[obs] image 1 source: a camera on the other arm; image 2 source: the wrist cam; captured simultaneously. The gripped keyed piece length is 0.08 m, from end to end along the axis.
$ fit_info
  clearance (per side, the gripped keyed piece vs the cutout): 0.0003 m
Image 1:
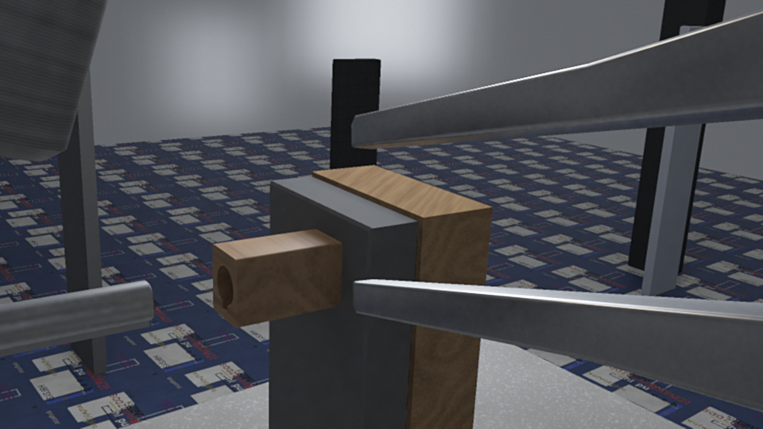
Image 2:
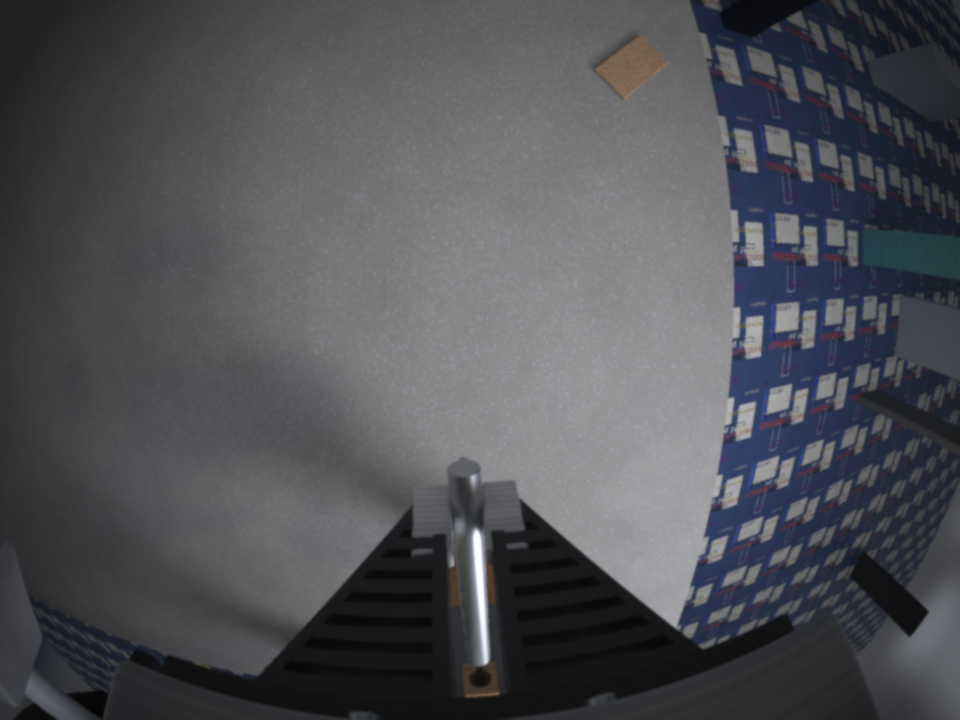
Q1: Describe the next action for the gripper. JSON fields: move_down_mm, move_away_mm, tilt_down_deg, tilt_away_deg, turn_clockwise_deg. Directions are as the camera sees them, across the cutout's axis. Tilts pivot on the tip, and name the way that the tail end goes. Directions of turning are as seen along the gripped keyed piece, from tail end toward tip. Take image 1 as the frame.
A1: {"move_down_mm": -0.1, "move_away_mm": -0.1, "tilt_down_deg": 0, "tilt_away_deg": 0, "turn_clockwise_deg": 0}
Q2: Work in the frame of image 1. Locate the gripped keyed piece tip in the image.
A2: [148, 299]
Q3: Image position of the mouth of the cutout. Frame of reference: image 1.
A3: [224, 285]
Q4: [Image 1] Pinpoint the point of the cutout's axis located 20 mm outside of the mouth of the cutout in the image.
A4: [126, 303]
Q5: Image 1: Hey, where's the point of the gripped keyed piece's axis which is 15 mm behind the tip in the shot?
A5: [67, 314]
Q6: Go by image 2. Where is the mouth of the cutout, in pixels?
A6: [480, 678]
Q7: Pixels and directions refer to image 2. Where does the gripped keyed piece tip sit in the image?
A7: [478, 657]
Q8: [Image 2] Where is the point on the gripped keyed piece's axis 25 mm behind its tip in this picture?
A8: [475, 616]
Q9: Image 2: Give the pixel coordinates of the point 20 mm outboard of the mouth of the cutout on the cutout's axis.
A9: [478, 651]
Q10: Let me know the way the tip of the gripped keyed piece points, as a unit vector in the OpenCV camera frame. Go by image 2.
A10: [0.04, 0.96, 0.26]
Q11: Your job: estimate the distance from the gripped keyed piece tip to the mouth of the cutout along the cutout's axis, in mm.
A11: 16
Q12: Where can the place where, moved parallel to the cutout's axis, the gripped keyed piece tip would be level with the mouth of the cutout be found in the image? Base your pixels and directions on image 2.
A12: [480, 677]
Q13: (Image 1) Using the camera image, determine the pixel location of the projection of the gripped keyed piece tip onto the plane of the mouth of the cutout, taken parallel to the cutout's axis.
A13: [224, 286]
